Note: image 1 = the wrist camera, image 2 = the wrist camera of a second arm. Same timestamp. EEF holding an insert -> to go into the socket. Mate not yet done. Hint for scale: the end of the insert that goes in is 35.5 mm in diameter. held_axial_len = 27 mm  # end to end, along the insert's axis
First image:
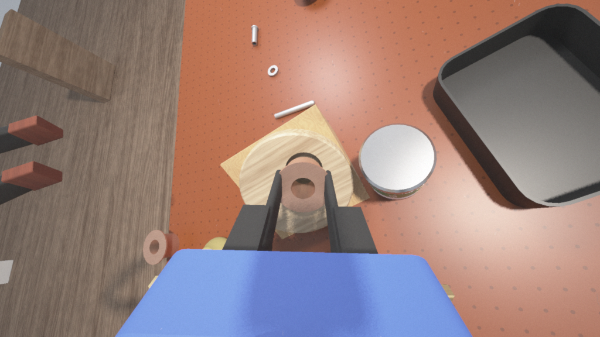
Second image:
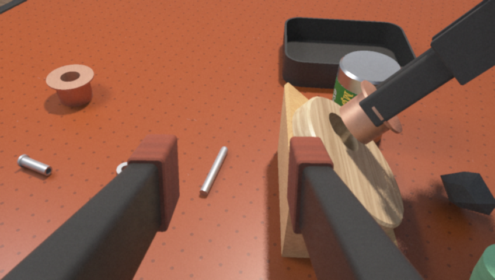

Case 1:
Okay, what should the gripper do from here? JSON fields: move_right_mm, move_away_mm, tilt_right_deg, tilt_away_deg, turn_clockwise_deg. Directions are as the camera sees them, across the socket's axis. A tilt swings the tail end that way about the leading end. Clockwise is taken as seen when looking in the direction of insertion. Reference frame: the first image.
{"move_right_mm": 0.0, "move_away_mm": -0.3, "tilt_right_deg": 0, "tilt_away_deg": 0, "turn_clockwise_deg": 0}
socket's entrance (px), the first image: (303, 169)
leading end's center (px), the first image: (303, 174)
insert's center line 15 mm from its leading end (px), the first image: (303, 181)
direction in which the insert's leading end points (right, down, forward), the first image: [0.03, -0.42, 0.91]
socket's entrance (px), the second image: (343, 131)
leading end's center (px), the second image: (353, 125)
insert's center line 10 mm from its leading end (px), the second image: (364, 118)
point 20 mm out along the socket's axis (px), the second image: (364, 117)
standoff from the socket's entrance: 10 mm
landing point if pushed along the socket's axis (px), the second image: (344, 131)
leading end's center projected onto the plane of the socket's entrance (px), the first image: (303, 170)

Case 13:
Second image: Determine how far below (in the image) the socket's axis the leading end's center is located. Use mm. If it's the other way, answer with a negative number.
0
